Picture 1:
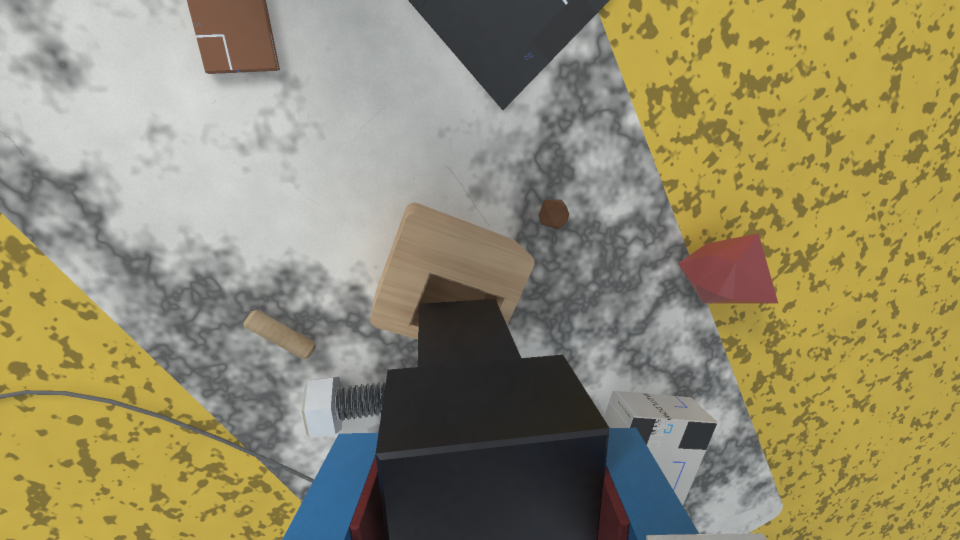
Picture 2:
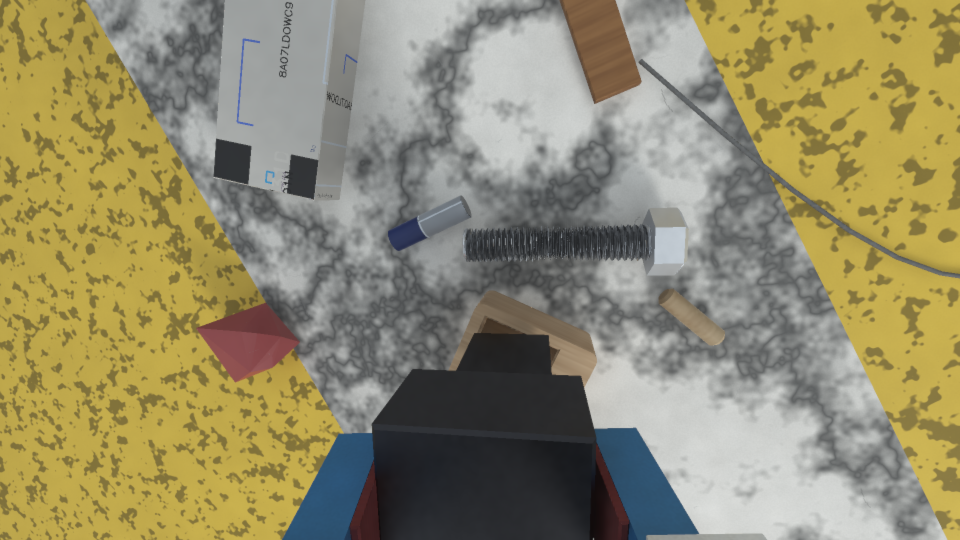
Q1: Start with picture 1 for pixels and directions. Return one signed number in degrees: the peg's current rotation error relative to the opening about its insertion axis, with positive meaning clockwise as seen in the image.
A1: -24
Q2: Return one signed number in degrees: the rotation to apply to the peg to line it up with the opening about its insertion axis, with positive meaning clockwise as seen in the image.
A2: 24
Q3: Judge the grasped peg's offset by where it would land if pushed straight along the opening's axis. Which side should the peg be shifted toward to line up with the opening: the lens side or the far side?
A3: the lens side
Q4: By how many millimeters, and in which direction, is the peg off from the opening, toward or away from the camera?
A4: 2.8 mm away from the camera
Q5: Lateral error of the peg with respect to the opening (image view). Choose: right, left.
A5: Left
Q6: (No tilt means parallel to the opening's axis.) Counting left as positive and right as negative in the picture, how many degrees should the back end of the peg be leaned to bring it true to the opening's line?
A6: -2°
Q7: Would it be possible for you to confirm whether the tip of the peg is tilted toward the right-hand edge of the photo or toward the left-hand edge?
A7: It is tilted toward the right-hand edge.
